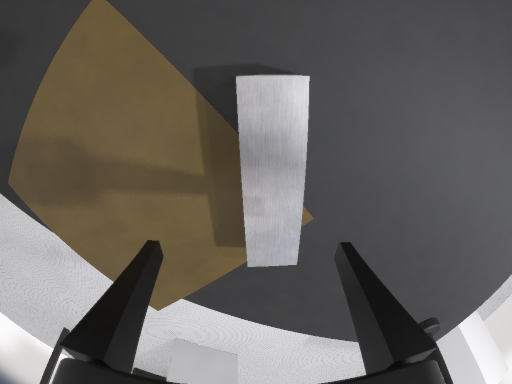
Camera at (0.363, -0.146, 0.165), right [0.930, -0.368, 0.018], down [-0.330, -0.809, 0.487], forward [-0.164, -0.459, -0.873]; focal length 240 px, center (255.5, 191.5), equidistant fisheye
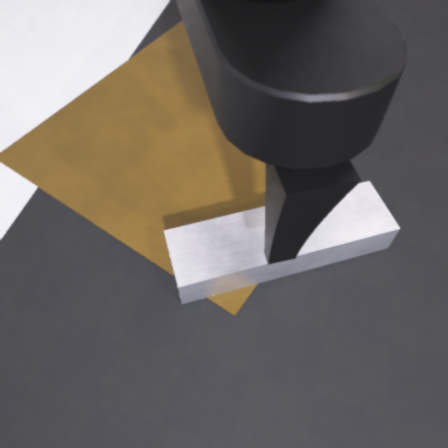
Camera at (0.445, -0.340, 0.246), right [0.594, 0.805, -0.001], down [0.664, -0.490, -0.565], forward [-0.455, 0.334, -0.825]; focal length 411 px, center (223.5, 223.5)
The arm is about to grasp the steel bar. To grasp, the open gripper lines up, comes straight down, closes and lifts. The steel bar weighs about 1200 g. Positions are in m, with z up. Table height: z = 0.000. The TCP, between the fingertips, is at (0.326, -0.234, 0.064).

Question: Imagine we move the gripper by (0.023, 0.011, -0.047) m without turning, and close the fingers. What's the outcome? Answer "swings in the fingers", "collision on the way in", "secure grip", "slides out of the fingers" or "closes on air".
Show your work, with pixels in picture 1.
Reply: Open fingertips: (198, 184) and (343, 185)
Their height above the table: 0.017 m
Way in: clear.
The fingers overlap it by 0.008 m from their tips.
Width at the pads: 0.042 m
Once gripped, the pads press on it head-on.
Weight: about 1200 g
Center of mass: (272, 181), 0.001 m horizontally from the middle of where it's gripped
The pads can hold that.
Answer: secure grip
